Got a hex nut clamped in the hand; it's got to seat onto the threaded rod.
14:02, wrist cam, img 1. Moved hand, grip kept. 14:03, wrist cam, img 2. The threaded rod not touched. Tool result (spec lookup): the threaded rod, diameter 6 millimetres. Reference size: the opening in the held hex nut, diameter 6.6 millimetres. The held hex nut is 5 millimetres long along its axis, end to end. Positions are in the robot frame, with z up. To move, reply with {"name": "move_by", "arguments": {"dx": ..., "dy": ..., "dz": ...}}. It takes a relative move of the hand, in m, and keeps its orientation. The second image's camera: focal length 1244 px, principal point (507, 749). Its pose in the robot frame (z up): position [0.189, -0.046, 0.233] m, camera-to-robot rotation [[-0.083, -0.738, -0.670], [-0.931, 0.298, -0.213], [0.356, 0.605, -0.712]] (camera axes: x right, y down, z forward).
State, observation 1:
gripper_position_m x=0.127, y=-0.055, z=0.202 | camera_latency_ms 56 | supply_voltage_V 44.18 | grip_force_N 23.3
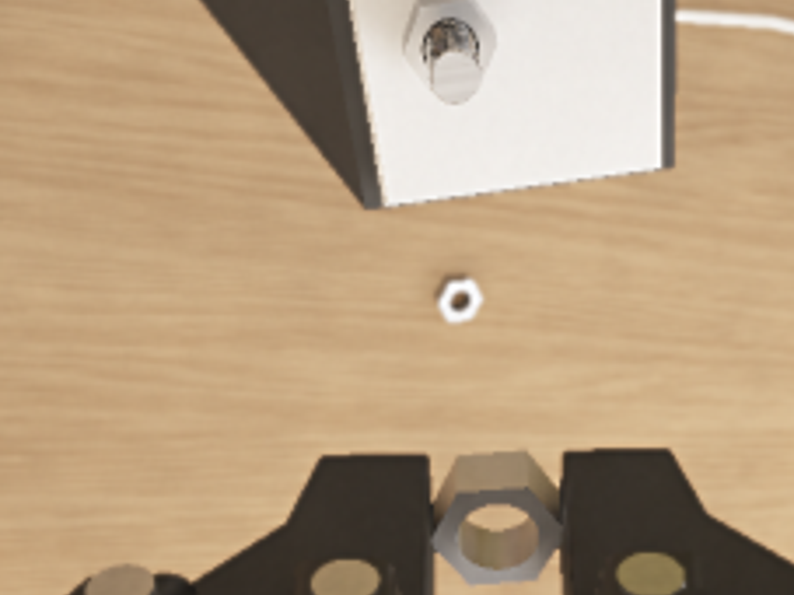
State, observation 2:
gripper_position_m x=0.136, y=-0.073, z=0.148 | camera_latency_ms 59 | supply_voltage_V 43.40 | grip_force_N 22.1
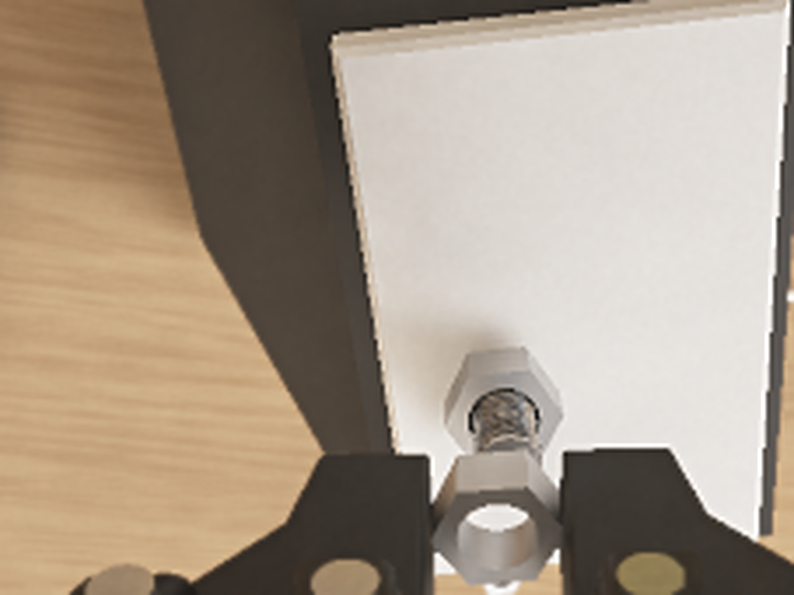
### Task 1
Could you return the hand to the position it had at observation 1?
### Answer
{"name": "move_by", "arguments": {"dx": -0.009, "dy": 0.018, "dz": 0.054}}

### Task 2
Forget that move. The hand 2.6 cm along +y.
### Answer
{"name": "move_by", "arguments": {"dx": 0.000, "dy": 0.026, "dz": 0.000}}
